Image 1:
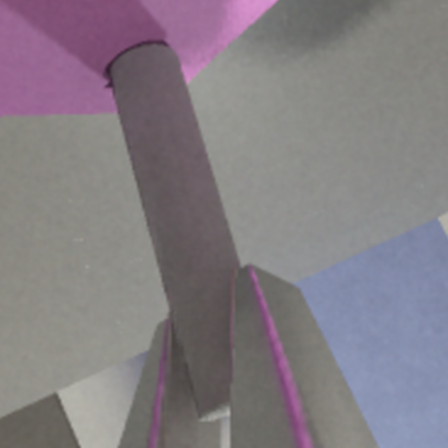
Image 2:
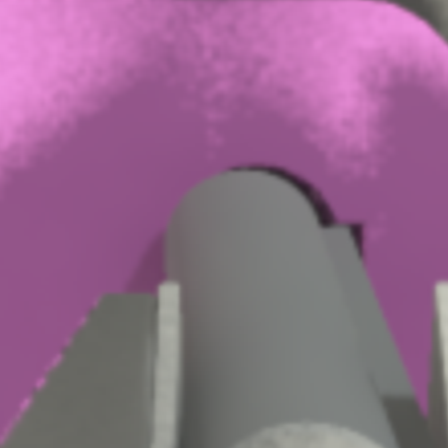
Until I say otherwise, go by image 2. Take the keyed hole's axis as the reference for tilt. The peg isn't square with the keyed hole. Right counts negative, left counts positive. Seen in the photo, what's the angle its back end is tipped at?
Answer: -2°
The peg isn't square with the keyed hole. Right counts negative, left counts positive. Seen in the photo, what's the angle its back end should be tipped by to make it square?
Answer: 2°
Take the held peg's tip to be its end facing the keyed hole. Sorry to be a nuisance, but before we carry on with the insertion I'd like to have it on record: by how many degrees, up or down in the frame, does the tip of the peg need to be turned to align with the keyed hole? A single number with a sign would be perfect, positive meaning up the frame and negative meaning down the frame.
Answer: -12°
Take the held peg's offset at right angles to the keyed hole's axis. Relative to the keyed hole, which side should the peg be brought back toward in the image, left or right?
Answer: Right
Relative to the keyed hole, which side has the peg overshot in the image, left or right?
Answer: Left
